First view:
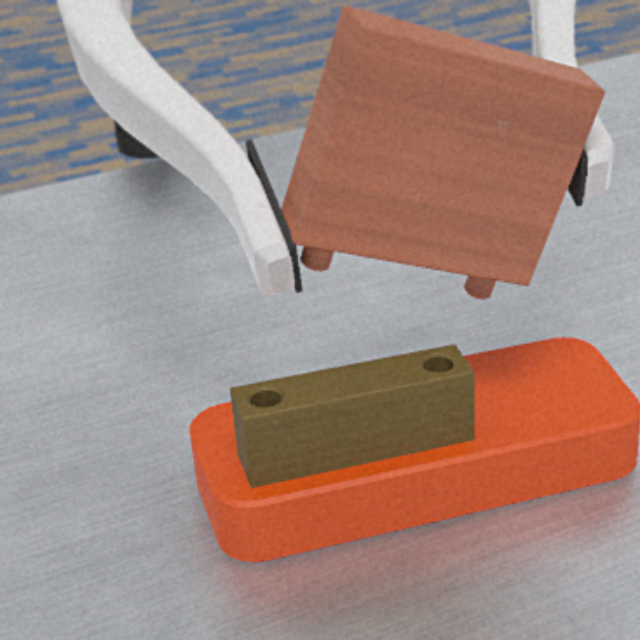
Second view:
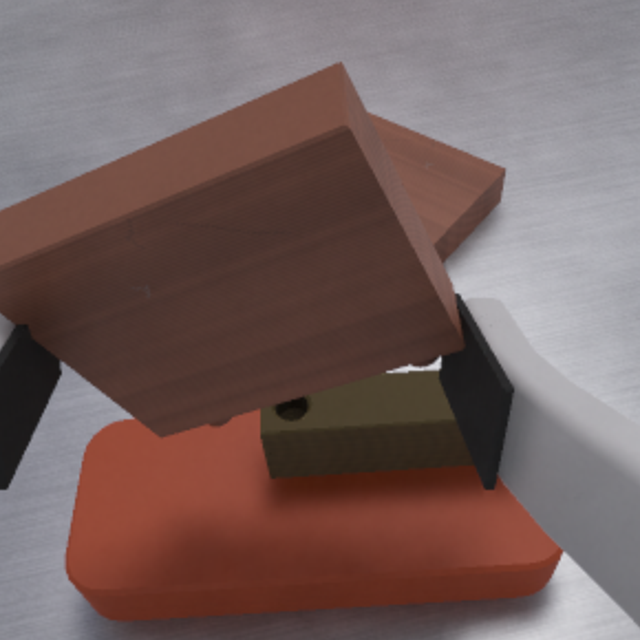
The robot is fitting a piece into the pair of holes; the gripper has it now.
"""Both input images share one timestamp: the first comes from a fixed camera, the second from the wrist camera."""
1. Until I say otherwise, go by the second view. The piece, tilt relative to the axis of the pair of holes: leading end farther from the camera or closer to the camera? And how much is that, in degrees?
1 deg farther
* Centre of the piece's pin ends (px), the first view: [397, 280]
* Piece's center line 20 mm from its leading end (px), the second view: [260, 315]
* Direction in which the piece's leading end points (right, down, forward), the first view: [-0.35, 0.83, 0.44]
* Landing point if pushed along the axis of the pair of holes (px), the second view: [324, 436]
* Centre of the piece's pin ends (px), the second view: [319, 384]
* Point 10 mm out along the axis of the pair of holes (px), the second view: [389, 366]

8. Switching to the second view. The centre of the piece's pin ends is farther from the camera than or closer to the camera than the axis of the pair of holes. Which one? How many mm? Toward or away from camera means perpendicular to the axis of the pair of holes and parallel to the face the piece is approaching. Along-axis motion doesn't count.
7.7 mm closer

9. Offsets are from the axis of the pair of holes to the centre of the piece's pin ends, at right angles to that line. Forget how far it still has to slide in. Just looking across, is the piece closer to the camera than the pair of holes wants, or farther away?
closer
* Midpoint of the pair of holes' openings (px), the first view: [353, 379]
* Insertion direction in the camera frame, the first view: [-0.02, 0.80, 0.60]
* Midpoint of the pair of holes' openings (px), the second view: [388, 397]
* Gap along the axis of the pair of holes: 16.5 mm
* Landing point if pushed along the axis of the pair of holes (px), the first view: [399, 349]

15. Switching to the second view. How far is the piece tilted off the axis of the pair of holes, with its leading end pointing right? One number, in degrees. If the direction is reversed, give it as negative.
21

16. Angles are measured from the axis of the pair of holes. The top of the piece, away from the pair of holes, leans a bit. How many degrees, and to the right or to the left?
21° to the left
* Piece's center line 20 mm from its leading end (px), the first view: [429, 190]

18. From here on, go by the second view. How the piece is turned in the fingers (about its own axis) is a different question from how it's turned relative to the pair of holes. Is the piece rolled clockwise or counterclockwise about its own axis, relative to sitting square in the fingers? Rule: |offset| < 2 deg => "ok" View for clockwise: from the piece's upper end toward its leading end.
ok
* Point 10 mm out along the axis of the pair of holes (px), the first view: [350, 336]

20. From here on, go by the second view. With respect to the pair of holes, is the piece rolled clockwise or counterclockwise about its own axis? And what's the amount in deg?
0 deg
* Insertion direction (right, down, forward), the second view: [0.07, 0.64, 0.76]

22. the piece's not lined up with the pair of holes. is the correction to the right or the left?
to the right

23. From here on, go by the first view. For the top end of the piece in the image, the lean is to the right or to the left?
right

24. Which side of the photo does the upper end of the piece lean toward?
The right.
